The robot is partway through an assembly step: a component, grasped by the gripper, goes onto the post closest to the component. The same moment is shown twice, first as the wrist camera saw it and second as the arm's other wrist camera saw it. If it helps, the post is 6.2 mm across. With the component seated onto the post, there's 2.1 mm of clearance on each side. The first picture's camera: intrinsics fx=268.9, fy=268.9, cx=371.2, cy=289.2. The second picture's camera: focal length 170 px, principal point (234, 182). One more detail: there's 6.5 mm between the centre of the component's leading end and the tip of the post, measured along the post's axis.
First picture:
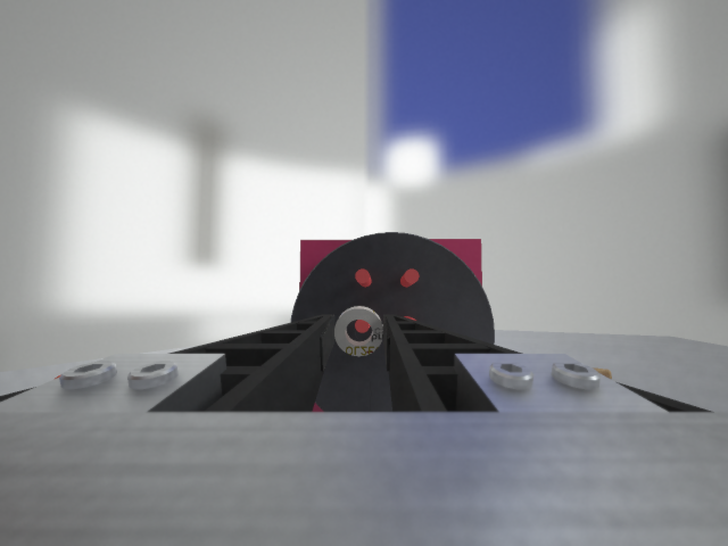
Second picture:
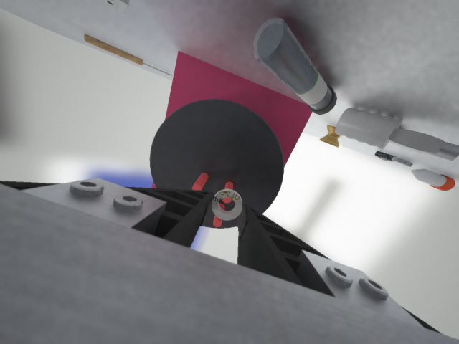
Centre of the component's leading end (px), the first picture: (359, 329)
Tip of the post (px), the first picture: (362, 325)
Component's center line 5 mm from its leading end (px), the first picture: (358, 332)
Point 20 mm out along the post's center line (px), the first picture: (358, 329)
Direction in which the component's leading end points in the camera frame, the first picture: [0.00, -0.13, 0.99]
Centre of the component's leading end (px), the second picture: (227, 203)
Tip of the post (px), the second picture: (226, 199)
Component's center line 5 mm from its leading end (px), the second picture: (226, 205)
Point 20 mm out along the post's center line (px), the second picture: (223, 215)
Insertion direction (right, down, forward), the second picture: [0.05, -0.37, 0.93]
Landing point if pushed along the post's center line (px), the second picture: (228, 198)
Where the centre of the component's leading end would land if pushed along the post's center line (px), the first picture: (360, 327)
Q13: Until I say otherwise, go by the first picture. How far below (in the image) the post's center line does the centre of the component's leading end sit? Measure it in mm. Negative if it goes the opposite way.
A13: 1
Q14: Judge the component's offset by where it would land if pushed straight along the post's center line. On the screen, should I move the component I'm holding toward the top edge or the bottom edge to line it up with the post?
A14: top
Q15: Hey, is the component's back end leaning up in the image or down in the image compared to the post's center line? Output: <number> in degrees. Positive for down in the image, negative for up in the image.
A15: 11
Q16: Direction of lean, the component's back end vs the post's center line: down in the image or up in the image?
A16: Down
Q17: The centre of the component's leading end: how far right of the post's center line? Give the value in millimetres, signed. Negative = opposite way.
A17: -1
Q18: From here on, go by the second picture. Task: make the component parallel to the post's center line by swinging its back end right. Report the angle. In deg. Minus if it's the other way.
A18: 0
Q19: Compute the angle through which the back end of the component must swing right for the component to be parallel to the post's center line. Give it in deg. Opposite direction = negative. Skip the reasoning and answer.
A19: 0
